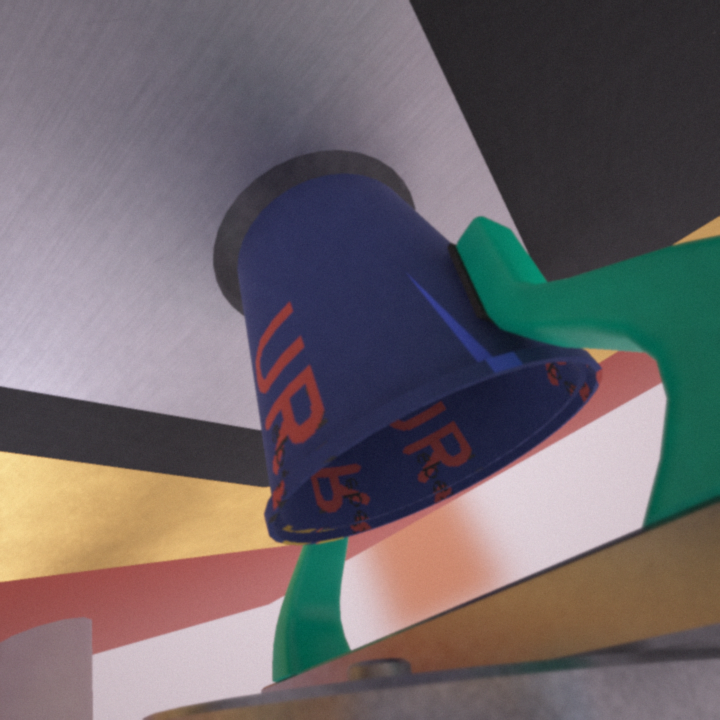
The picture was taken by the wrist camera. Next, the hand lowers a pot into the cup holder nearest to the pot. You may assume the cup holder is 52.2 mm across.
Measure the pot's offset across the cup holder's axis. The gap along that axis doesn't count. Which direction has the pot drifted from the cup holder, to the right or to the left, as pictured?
It has drifted to the right.
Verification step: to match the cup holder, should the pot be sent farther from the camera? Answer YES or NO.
NO
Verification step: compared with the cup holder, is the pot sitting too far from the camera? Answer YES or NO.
YES
